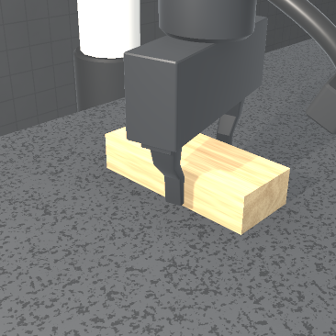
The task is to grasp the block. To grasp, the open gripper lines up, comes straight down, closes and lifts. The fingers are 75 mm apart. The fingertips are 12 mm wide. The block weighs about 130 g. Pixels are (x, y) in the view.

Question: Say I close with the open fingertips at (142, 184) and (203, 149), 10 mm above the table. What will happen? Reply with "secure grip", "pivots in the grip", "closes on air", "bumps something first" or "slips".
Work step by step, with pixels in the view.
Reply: Way in: clear.
The fingers overlap it by 19 mm from their tips.
Width at the pads: 54 mm
Once gripped, the pads press on it about 5° from head-on.
Weight: about 130 g
Center of mass: (193, 167), 17 mm horizontally from the middle of where it's gripped
The pads can hold that.
Answer: secure grip
